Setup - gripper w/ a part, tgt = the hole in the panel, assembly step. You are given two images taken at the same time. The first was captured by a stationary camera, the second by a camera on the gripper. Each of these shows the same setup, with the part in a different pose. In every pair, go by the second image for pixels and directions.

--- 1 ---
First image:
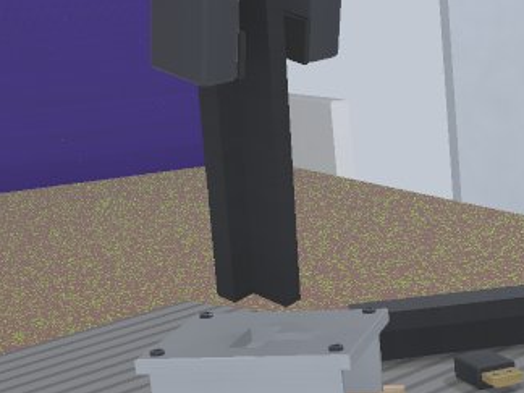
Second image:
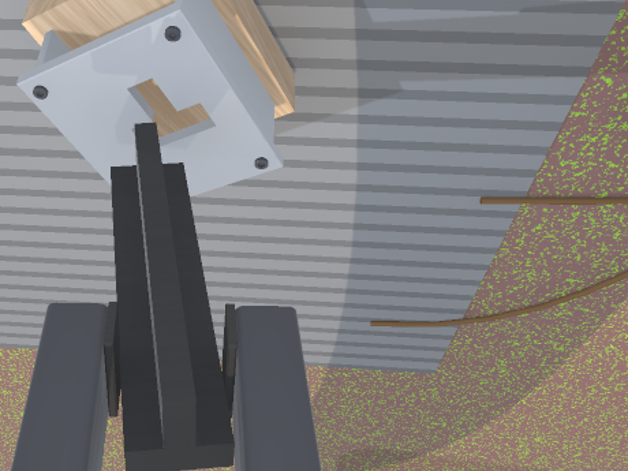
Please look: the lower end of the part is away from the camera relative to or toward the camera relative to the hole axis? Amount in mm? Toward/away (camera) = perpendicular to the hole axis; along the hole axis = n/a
away, 6.5 mm
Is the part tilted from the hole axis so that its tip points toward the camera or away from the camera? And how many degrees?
away, 15°
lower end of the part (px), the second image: (146,155)
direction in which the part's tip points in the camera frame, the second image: [-0.09, -0.65, 0.76]

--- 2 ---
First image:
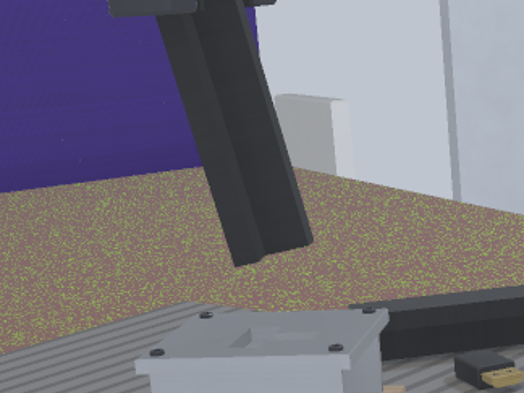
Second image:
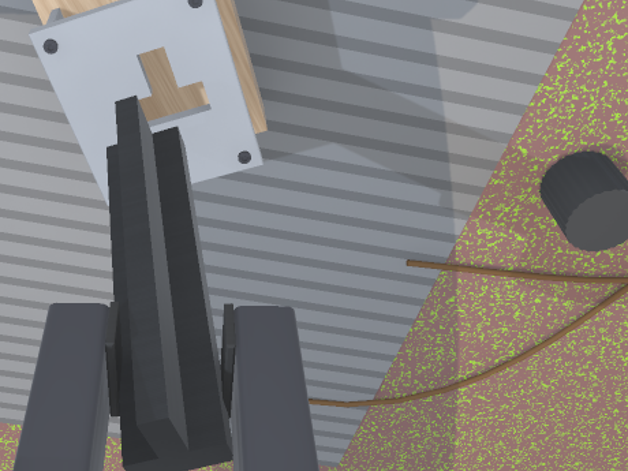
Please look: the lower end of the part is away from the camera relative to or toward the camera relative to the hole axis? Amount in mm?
away, 1.5 mm
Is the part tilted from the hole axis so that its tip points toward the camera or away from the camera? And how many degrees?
toward, 8°
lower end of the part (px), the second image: (138,128)
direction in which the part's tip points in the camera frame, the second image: [-0.09, -0.74, 0.67]
